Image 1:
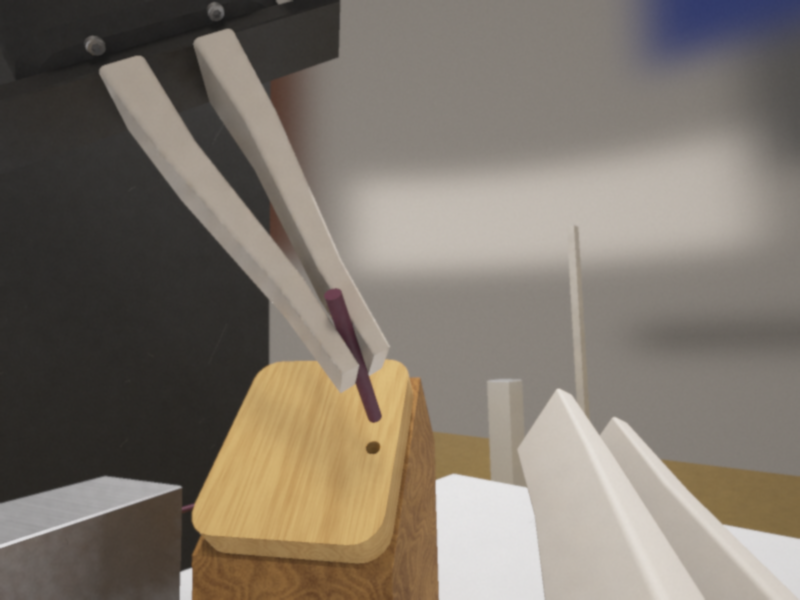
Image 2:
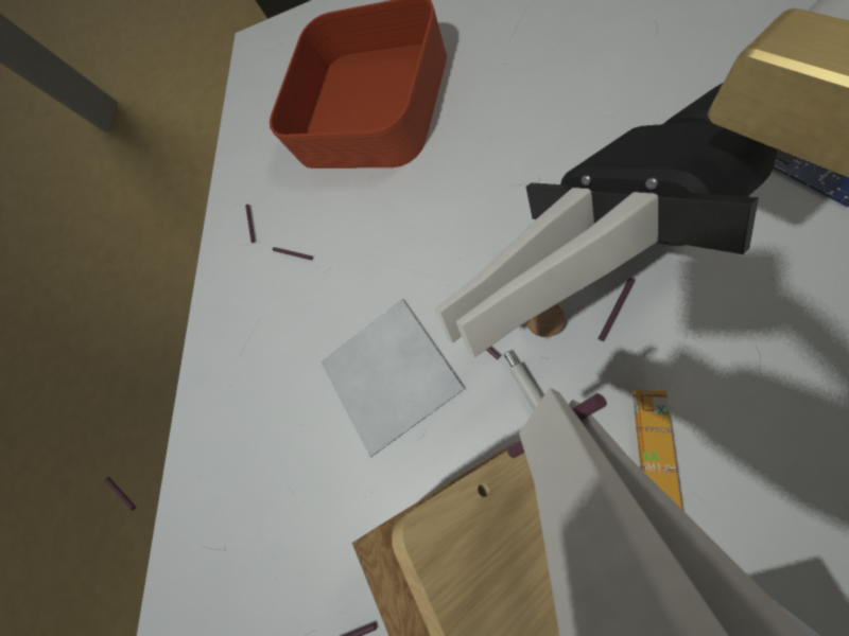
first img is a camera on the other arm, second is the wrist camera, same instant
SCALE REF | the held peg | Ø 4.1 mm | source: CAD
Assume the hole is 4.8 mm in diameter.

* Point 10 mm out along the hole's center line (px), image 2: (496, 483)
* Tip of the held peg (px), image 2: (512, 452)
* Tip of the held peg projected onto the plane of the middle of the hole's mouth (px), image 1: (389, 461)
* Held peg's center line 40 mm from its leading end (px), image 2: (588, 407)
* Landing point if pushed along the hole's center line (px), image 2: (482, 470)
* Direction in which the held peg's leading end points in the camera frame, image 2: [-0.37, 0.59, 0.72]

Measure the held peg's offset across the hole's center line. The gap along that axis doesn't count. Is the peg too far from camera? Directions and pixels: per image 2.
Yes

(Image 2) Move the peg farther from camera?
No
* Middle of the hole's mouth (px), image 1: (373, 447)

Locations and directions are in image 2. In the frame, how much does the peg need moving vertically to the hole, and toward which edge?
6.6 mm, toward the bottom edge

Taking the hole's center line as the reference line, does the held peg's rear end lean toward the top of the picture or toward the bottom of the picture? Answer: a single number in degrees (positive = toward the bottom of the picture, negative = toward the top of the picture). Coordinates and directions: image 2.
0
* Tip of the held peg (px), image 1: (374, 416)
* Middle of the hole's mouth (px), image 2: (483, 490)
